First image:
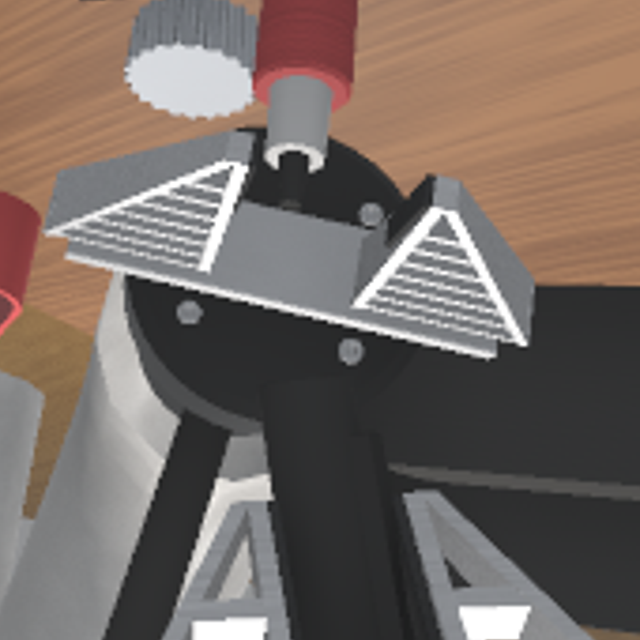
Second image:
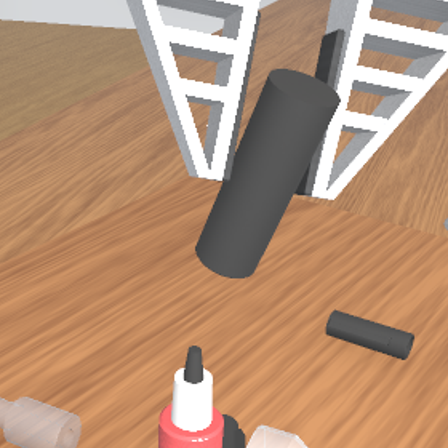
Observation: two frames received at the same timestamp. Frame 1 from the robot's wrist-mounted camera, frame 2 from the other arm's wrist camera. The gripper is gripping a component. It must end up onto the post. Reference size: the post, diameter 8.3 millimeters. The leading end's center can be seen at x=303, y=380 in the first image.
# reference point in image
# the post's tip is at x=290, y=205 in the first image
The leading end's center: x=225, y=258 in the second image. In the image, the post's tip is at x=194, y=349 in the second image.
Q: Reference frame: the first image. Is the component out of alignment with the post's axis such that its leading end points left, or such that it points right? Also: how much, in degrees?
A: 14° left
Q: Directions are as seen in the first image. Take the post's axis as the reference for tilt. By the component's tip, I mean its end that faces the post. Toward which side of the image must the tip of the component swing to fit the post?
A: Right
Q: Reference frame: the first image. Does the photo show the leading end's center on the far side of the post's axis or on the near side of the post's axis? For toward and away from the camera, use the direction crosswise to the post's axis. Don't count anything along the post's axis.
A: Far side
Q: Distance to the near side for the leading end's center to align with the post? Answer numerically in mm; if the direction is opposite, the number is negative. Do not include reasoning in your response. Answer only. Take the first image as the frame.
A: 3.9
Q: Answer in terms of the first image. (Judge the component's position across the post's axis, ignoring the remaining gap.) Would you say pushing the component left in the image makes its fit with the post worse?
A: No
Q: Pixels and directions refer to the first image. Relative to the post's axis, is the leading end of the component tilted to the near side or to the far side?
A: Near side
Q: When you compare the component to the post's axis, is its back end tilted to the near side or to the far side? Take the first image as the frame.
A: Far side
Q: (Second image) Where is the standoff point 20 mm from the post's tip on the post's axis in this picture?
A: x=199, y=256
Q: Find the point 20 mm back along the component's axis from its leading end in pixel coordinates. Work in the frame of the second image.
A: x=270, y=160
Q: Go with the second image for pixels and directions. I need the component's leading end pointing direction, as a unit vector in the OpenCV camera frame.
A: [-0.26, 0.72, 0.64]
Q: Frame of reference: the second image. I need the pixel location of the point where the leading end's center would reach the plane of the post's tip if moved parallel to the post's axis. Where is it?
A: x=218, y=358
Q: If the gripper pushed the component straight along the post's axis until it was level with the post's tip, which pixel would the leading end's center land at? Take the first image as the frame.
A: x=316, y=221
